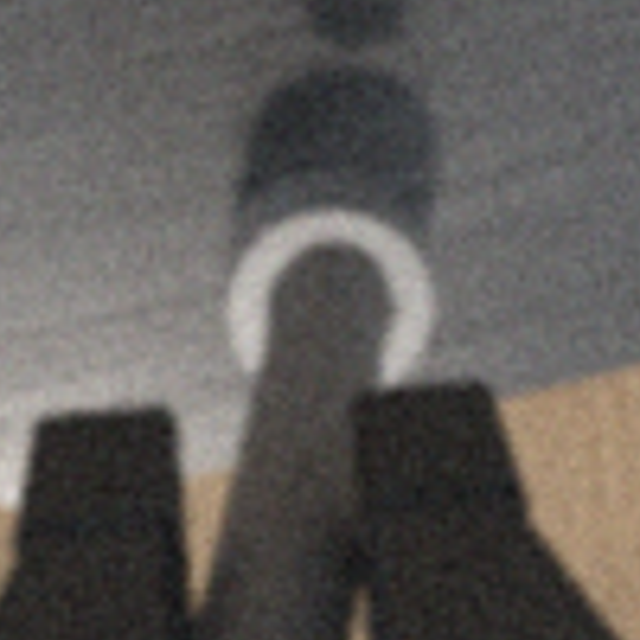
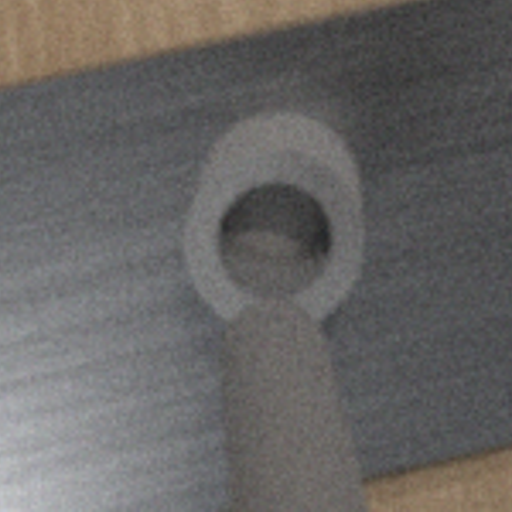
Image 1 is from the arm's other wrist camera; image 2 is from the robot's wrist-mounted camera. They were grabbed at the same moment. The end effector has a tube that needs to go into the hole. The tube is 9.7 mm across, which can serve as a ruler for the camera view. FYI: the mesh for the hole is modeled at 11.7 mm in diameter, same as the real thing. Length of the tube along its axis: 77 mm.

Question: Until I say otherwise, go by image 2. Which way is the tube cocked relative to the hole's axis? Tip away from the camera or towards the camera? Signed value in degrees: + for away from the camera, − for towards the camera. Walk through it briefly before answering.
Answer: If it were straight, the tube would be seen about 25° from end-on
It's seen about 24° from end-on
Its back end leans 25 - 24 = 1° towards the camera, so its tip points away from the camera
Answer: 1
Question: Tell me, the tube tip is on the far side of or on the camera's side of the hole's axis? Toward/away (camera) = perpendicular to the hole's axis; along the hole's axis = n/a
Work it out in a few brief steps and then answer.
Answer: Image 2: tip at [271, 351], hole at [274, 240]
Image 1: tip at [333, 293], hole at [330, 309]
Let g be the gap along the axis, d the offset away from image 2's camera, and s the offset to the right in image 2
s ≈ 0.7 mm
In image 2 it looks 9.3 mm out along the axis: 0.35 g + 0.94 d - 0.01 s = 9.3
In image 1 it looks -1.2 mm out along the axis: 0.34 g - 0.92 d - 0.2 s = -1.2
Solving: g = 11.8 mm, d = 5.5 mm
Answer: far side
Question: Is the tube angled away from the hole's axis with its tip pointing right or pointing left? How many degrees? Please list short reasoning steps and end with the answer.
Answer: Tip at [271, 351]
20 mm back along its center line: [292, 468]
If it were straight, that would be at [261, 475]
The difference has a component of 30.0 px right
At about 13.12 px/mm, that's 30.0 / 13.12 = 2.3 mm
Its back end leans asin(2.3 / 20) = 7° that way, so its tip points left
Answer: 7 degrees left
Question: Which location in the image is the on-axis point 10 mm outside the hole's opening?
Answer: [270, 282]
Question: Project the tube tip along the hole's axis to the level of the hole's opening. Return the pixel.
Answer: [276, 296]
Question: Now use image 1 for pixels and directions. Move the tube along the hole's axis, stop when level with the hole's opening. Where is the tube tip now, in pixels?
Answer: [326, 250]
